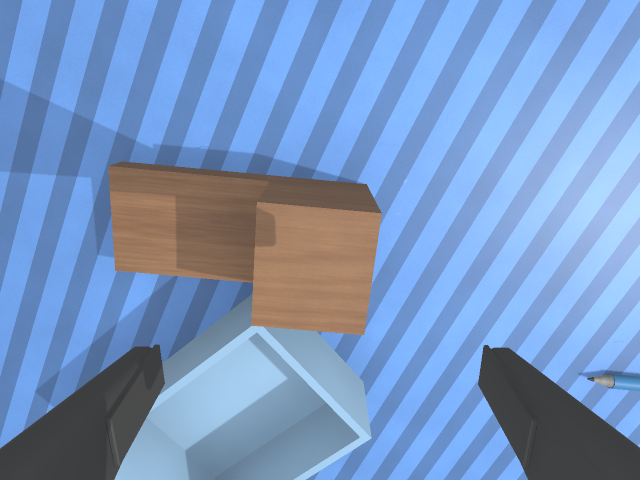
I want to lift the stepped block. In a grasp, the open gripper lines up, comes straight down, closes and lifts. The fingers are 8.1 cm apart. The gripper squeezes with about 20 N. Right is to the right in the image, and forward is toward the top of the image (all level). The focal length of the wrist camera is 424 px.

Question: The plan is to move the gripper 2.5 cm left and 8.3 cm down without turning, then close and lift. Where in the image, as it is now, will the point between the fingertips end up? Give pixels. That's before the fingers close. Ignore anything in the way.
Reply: (264, 251)

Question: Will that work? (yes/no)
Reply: no

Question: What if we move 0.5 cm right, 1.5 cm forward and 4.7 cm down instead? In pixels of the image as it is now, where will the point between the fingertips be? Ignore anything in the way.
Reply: (335, 246)

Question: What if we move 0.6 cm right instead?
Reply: (344, 364)
